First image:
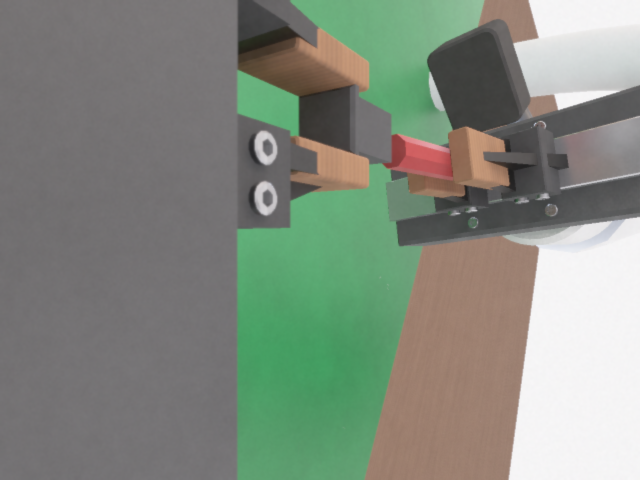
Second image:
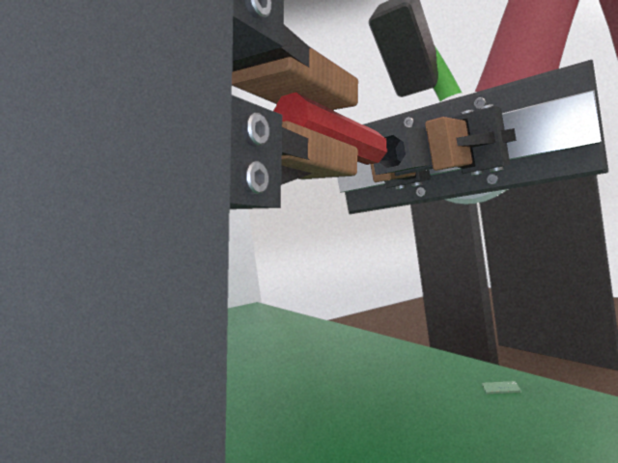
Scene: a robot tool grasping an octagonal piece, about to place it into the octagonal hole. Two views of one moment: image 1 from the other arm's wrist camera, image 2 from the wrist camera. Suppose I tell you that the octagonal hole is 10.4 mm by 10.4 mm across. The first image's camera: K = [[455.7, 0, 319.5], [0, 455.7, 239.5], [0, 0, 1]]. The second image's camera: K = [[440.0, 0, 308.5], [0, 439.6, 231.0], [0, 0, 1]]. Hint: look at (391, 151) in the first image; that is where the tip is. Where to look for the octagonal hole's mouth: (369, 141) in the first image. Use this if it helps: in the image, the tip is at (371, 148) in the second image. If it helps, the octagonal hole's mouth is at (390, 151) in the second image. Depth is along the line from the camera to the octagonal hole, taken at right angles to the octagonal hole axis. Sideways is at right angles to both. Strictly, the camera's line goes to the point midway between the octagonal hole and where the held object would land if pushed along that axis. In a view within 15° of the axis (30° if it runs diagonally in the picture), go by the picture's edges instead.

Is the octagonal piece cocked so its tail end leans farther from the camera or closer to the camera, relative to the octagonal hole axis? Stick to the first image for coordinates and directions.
closer

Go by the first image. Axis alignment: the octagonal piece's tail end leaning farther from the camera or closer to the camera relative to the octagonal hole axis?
closer

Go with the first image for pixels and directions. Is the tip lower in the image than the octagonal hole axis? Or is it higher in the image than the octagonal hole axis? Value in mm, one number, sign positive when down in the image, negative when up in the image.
0.4

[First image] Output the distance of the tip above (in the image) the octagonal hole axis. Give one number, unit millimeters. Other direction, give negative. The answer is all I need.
-0.4

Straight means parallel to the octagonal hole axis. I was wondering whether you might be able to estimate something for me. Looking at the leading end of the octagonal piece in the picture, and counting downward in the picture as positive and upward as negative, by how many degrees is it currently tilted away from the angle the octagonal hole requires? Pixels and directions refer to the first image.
+5°

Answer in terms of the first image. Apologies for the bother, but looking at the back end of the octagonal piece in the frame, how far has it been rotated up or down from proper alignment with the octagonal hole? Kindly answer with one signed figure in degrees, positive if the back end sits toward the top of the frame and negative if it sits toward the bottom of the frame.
+5°

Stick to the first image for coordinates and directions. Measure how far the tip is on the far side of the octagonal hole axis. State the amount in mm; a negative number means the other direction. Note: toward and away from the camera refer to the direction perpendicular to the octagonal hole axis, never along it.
-1.8

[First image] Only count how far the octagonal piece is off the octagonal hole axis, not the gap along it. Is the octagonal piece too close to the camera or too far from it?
Too close

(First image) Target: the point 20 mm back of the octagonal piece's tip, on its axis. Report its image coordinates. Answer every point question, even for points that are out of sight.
(426, 159)

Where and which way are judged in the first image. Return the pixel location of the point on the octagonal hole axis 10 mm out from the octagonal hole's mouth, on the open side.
(384, 147)

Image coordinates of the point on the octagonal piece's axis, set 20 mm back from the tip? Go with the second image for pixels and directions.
(340, 135)

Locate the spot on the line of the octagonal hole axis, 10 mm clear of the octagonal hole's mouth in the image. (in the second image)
(378, 152)

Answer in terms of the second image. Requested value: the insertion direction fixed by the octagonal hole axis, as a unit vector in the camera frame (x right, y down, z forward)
[0.53, -0.17, 0.83]

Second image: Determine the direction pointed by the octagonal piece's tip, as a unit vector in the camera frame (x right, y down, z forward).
[0.55, 0.02, 0.83]

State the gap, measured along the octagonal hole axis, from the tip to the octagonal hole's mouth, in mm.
11.9

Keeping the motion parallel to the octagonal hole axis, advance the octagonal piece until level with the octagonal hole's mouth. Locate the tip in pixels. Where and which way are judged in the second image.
(386, 148)

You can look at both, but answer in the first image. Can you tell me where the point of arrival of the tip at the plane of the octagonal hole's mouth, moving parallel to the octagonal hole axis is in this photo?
(374, 144)
